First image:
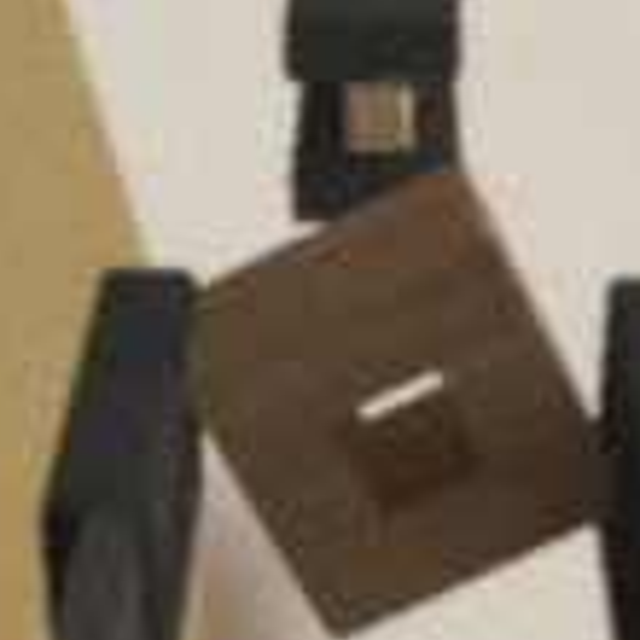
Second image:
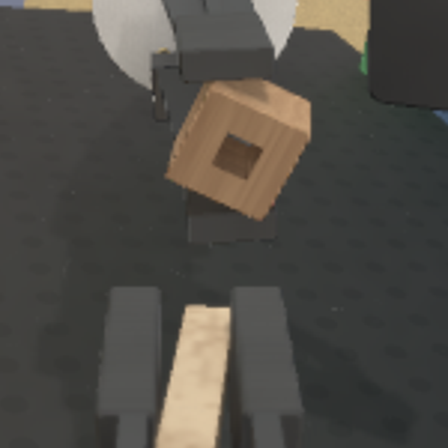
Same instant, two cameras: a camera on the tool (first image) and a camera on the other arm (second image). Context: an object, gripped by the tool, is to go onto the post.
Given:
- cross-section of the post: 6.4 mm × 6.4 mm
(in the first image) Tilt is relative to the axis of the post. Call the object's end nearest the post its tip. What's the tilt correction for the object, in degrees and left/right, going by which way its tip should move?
4° right
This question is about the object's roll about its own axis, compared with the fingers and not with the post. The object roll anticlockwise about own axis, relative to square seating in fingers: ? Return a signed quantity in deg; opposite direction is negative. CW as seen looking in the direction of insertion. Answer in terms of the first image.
+27
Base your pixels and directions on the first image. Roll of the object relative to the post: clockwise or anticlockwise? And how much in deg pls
Anticlockwise, 25 degrees
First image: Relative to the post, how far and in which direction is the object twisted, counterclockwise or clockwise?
It's twisted 25° counterclockwise.
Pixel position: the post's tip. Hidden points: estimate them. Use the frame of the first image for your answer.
[378, 121]
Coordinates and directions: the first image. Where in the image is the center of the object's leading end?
[390, 351]
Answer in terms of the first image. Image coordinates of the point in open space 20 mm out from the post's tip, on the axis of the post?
[376, 182]
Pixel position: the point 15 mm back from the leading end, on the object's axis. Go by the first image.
[407, 442]
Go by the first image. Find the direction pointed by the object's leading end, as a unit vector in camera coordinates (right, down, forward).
[-0.05, -0.30, 0.95]
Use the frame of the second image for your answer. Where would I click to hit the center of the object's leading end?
[237, 156]
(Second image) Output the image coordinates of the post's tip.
[209, 324]
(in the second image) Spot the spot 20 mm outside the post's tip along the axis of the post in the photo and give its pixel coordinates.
[221, 258]
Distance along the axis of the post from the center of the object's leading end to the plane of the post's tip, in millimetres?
60 mm
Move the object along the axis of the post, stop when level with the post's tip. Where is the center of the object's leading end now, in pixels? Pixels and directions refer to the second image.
[210, 315]
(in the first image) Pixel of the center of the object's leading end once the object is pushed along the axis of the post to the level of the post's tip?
[393, 120]
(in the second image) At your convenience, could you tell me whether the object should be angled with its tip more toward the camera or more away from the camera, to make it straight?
Toward
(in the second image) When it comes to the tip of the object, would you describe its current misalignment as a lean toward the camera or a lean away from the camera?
Away
